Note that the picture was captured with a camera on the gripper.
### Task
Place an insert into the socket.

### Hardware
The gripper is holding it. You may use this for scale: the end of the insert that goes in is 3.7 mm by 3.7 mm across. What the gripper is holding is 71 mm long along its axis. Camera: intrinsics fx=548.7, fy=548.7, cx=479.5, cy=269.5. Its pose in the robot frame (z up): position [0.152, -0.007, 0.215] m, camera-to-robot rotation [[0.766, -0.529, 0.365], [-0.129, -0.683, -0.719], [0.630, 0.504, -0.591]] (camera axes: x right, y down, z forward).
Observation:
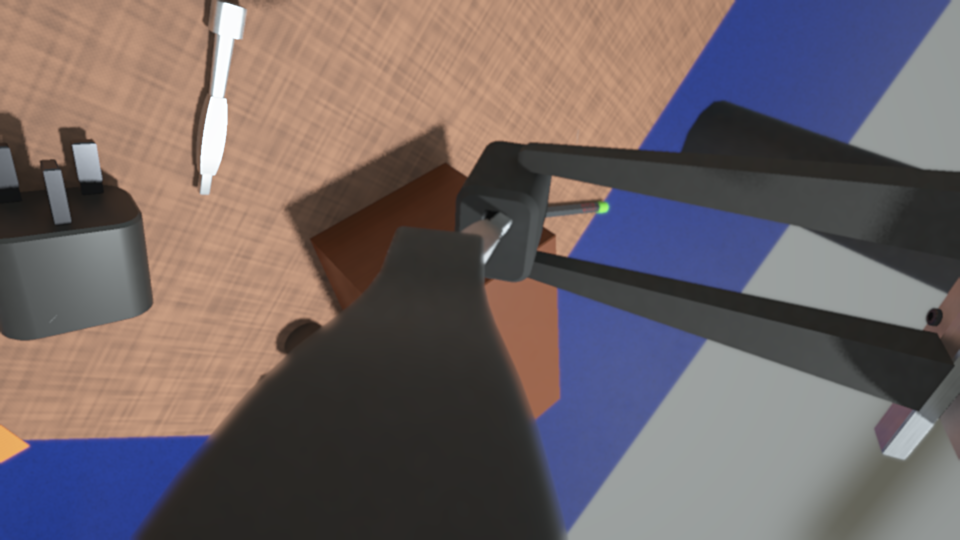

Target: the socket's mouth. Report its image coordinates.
[491, 217]
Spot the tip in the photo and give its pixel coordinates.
[502, 221]
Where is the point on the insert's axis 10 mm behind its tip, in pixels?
[487, 235]
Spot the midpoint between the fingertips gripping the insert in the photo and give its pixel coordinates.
[437, 268]
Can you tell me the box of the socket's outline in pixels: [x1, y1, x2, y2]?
[482, 209, 500, 226]
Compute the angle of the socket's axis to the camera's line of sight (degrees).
32
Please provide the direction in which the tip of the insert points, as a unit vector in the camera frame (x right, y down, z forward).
[0.36, -0.38, 0.85]
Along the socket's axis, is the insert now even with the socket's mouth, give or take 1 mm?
Yes
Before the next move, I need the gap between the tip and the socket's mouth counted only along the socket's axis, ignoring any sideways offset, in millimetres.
0.6
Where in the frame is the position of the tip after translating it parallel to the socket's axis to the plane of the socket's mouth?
[503, 220]
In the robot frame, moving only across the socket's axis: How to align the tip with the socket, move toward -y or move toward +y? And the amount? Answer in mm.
0.6 mm +y
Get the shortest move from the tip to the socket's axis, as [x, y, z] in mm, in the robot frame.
[-1.6, 0.6, -2.3]
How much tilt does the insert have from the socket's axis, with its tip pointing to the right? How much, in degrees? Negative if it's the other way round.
11
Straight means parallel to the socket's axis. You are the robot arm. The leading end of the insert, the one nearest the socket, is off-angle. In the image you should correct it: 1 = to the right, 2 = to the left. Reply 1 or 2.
2
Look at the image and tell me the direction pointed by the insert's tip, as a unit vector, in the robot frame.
[0.79, -0.40, -0.47]
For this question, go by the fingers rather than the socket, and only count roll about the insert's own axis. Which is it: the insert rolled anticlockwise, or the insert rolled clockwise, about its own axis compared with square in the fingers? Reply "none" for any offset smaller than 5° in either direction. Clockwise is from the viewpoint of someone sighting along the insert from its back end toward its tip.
Clockwise
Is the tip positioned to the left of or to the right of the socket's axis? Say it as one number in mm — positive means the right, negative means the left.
2.8
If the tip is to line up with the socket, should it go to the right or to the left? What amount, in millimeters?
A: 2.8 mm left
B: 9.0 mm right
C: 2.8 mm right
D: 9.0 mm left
A
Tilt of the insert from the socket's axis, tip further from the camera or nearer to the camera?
Further
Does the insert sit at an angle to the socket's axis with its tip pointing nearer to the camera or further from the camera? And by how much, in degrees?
7° further
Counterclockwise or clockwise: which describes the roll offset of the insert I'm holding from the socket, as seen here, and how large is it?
Clockwise, 21°.
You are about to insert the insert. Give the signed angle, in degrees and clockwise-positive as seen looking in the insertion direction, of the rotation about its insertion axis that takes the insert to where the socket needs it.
-21°
